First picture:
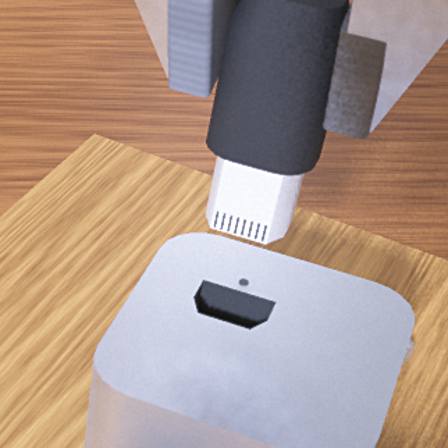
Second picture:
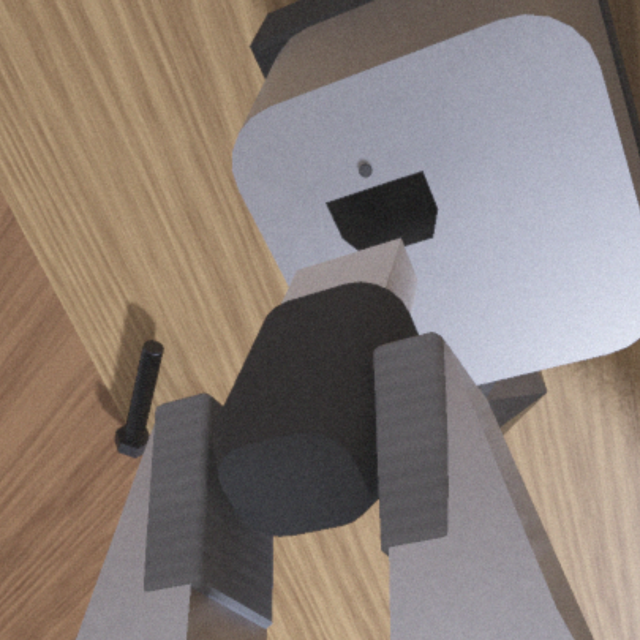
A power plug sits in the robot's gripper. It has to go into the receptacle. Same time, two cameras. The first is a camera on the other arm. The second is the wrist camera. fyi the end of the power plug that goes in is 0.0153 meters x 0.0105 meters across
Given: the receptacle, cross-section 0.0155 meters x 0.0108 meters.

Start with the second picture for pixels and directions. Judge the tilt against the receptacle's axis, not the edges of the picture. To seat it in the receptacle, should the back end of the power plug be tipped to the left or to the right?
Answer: right
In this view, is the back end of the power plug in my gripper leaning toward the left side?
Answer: Yes
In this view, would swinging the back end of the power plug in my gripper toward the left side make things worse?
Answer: Yes
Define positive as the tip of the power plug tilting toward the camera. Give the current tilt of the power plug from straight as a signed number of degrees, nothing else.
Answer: -4
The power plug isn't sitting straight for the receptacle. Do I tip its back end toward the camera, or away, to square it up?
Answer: Away
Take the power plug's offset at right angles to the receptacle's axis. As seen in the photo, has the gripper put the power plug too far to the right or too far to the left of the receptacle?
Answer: It has put it too far to the left.
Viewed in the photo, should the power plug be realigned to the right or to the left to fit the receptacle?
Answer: Right
